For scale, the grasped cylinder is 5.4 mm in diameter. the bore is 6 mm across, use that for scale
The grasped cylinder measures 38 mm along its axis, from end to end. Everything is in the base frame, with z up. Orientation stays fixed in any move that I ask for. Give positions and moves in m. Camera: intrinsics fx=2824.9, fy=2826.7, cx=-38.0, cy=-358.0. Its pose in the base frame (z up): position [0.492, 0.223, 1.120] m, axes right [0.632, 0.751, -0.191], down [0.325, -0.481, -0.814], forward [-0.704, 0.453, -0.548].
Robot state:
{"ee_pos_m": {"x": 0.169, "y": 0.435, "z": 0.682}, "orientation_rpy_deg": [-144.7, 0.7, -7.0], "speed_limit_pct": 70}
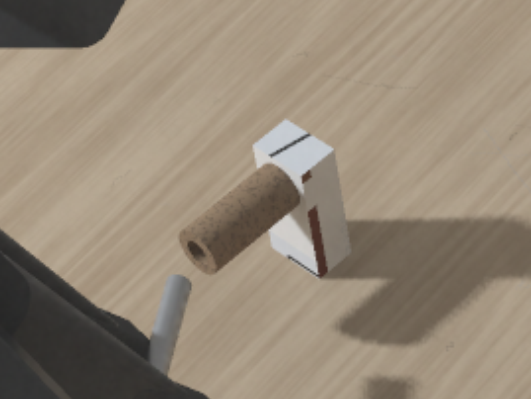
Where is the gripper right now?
{"x": 0.169, "y": 0.435, "z": 0.682}
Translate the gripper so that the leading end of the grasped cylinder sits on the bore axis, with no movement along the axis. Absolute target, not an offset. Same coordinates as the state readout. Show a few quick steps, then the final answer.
Now at {"x": 0.169, "y": 0.435, "z": 0.682}
Move by {"x": -0.006, "y": 0.000, "z": -0.004}
x: 0.169 - 0.006 = 0.163
y: 0.435 + 0.000 = 0.435
z: 0.682 - 0.004 = 0.678
Final answer: {"x": 0.163, "y": 0.435, "z": 0.678}
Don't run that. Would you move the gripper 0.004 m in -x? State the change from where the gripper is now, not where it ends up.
{"x": -0.004, "y": 0.000, "z": 0.000}
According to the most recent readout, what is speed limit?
70%
